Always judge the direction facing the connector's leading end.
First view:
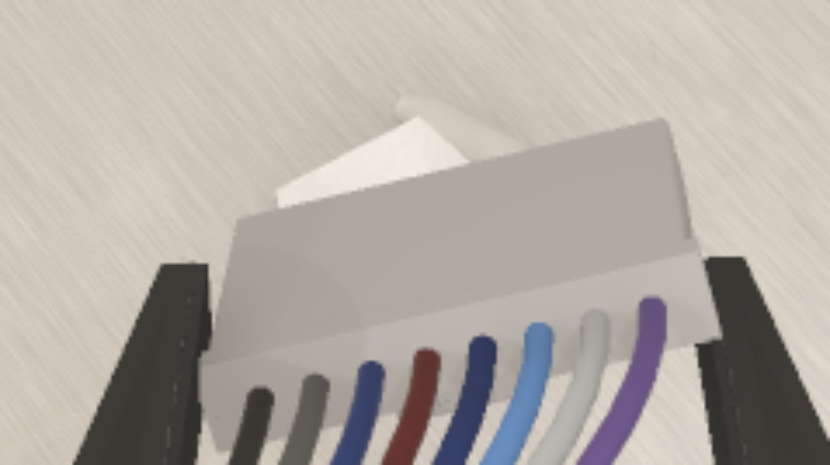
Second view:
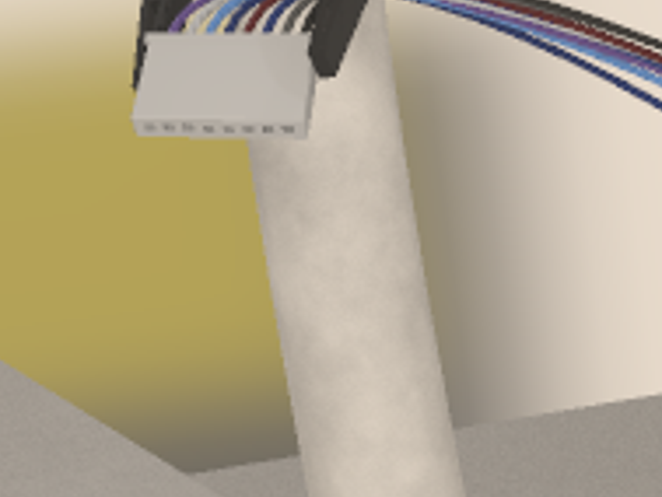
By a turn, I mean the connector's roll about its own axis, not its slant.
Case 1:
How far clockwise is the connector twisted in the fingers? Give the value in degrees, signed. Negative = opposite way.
14
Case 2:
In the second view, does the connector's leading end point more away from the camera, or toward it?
toward
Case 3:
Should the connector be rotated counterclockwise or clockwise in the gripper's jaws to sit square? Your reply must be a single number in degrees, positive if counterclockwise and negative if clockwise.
14
